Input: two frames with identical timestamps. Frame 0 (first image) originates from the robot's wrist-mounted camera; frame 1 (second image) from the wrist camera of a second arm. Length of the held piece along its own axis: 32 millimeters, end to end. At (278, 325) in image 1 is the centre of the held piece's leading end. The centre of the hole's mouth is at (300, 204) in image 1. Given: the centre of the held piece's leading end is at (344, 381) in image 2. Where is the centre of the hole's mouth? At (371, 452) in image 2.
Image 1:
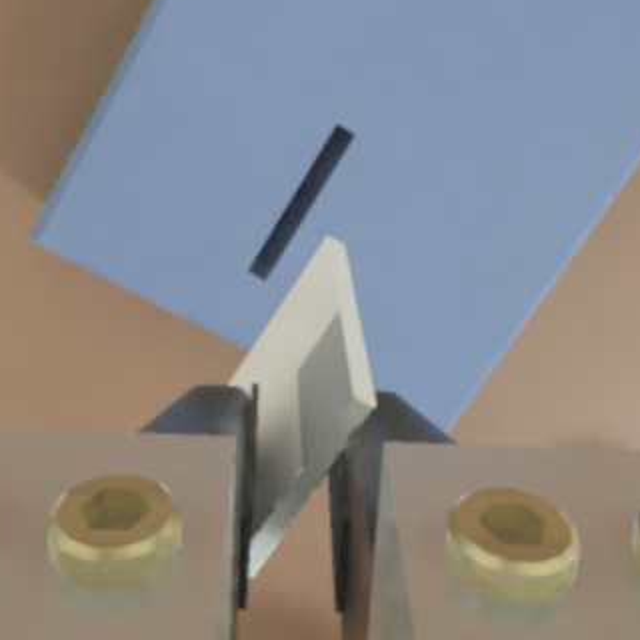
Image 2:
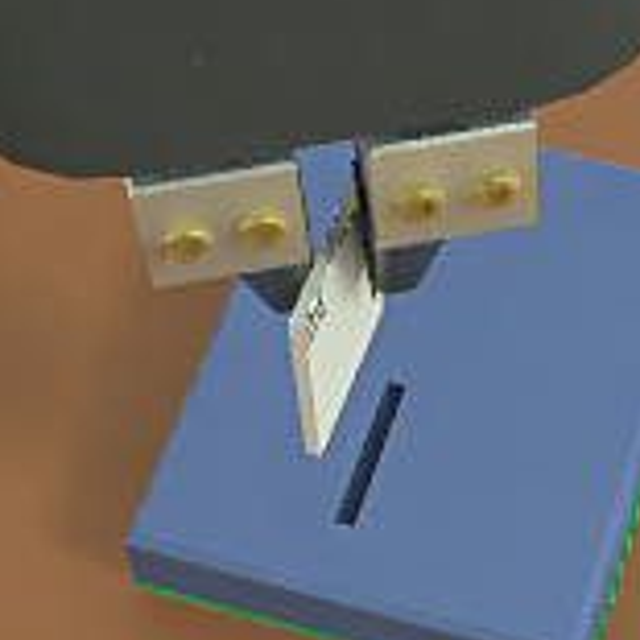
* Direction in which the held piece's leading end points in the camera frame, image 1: [-0.03, -0.30, 0.95]
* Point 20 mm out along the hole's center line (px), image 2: (362, 381)
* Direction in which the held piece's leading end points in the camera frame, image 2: [0.03, 0.42, 0.90]

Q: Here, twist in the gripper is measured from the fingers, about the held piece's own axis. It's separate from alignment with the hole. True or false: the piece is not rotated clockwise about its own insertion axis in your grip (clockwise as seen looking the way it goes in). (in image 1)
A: False

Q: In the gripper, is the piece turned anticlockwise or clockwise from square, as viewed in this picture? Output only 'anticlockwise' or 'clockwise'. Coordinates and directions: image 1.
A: clockwise
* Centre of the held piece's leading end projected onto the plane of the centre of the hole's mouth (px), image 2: (358, 481)
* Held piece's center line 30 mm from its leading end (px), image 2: (332, 252)

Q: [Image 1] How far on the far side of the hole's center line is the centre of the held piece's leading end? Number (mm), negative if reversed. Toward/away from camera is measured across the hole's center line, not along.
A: 4

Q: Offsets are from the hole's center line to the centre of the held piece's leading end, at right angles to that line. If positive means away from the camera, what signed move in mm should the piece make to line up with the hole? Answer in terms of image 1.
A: -4 mm
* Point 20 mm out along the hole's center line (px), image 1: (302, 261)
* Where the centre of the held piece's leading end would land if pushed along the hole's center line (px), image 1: (279, 233)
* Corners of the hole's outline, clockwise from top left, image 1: (336, 123), (356, 134), (265, 281), (247, 271)

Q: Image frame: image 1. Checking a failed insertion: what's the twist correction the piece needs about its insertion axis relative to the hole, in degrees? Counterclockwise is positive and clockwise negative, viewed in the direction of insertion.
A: 1.6°

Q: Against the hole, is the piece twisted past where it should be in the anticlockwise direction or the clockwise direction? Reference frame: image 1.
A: clockwise

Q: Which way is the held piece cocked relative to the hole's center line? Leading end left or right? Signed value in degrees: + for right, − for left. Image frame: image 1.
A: -1.1
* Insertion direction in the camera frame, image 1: [-0.01, -0.29, 0.96]

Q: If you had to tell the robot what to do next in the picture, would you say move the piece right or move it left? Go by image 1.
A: I'd say move it right.

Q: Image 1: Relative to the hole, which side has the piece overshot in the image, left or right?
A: Left
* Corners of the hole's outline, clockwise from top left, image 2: (387, 381), (406, 385), (354, 526), (334, 521)
